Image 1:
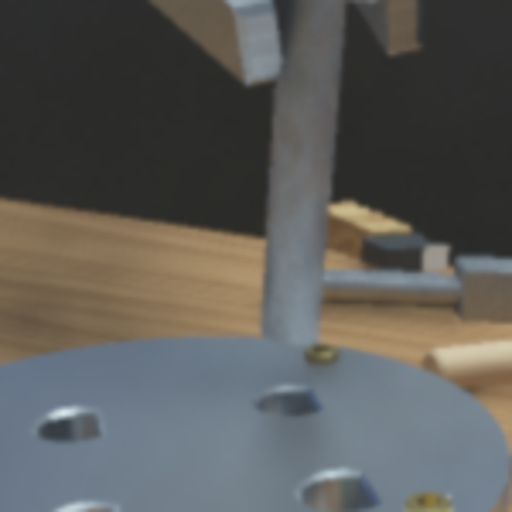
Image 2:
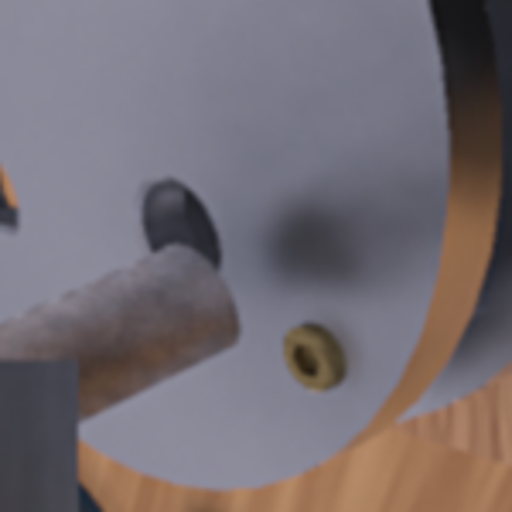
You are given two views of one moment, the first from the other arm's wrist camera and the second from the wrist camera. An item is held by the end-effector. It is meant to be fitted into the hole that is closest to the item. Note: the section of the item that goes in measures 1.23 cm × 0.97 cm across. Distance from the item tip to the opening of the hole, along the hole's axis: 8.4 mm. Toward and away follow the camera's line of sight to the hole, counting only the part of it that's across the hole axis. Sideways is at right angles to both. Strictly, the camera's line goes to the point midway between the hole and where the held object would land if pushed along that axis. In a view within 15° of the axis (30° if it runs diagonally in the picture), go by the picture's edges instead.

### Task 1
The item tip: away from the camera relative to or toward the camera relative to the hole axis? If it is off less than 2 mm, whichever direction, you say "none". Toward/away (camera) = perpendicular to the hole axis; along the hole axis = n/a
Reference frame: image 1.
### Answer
away
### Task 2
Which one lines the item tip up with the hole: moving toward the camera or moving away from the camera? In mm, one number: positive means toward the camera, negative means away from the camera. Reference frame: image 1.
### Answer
12
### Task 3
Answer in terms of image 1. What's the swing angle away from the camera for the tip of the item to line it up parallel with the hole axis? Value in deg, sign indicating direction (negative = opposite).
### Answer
-1.1
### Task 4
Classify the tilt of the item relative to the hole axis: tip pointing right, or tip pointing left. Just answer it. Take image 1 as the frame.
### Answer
left
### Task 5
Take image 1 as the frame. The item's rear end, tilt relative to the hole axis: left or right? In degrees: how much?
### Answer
right, 5.2°
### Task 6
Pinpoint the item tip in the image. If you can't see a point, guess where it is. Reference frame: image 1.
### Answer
(293, 332)
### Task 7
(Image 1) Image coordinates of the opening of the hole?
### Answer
(292, 400)
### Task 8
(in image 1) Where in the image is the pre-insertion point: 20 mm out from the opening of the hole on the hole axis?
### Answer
(289, 291)
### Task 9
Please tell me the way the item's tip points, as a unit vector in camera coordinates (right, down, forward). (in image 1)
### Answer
[-0.11, 0.94, 0.32]
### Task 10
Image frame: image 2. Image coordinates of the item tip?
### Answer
(196, 301)
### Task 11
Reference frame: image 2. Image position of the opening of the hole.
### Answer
(175, 236)
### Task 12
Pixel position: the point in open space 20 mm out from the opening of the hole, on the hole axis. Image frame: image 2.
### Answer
(34, 286)
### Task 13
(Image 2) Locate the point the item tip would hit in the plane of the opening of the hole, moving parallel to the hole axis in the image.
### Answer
(256, 278)
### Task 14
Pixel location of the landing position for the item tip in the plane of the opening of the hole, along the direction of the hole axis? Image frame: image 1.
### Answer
(294, 375)
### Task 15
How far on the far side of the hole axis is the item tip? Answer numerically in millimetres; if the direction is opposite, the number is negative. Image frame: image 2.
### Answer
-10
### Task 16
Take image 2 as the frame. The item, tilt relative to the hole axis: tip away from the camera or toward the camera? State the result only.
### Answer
toward
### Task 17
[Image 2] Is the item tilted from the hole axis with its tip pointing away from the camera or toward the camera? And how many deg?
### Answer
toward, 3.8°
